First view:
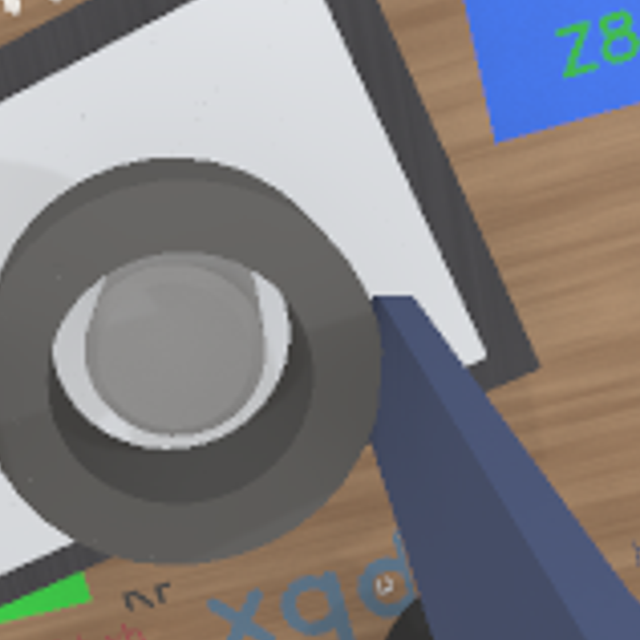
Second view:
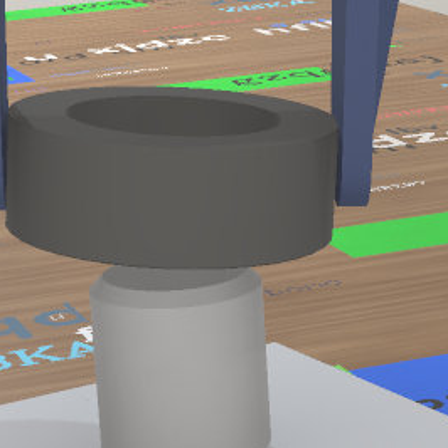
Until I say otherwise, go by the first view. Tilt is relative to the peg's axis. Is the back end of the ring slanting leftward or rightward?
It slants rightward.
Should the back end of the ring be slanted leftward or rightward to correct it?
It should be slanted leftward.
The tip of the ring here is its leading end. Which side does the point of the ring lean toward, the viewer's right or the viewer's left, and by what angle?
The viewer's left, 6°
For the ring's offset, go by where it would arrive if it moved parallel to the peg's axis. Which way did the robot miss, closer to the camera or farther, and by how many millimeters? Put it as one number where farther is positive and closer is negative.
-4.3 mm
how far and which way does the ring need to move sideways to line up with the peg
0.7 mm right
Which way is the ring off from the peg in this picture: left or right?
left
